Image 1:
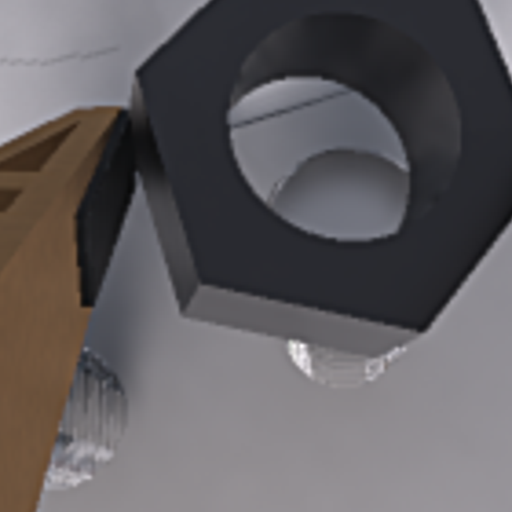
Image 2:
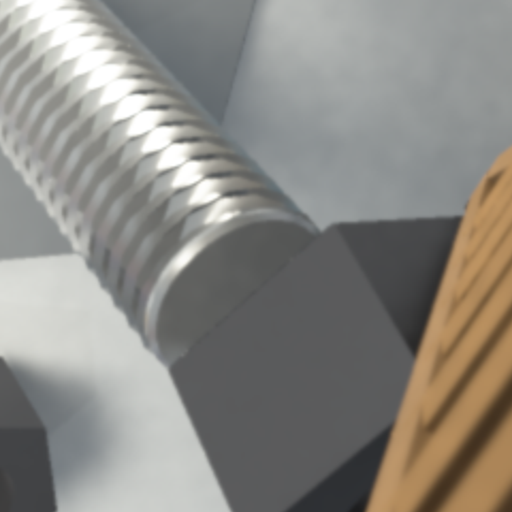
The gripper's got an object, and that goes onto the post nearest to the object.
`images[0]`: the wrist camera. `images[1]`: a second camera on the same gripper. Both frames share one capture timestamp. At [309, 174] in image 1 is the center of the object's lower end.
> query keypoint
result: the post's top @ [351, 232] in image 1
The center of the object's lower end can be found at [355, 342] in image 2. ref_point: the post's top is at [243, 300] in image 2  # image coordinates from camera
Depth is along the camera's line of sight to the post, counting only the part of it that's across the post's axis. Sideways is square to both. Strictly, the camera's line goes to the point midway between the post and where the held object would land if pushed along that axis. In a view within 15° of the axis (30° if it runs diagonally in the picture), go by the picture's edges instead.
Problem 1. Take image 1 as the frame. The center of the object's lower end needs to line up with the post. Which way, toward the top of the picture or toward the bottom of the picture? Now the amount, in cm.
Down, 0.25 cm

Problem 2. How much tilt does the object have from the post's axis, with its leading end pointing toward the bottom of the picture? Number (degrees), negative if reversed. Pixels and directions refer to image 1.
0

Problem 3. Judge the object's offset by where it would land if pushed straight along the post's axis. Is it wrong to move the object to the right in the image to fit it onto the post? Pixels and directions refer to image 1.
No

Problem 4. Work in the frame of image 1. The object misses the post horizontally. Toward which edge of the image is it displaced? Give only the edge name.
left
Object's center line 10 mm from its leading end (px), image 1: [336, 137]
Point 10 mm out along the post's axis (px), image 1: [353, 203]
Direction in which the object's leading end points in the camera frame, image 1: [-0.20, 0.40, 0.89]
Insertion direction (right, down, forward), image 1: [0.00, 0.41, 0.91]
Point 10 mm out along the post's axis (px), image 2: [313, 383]
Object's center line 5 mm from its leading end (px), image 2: [386, 397]
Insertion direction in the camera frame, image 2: [-0.56, -0.56, 0.61]
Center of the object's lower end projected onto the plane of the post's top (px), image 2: [289, 269]
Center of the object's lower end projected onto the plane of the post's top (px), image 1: [311, 203]
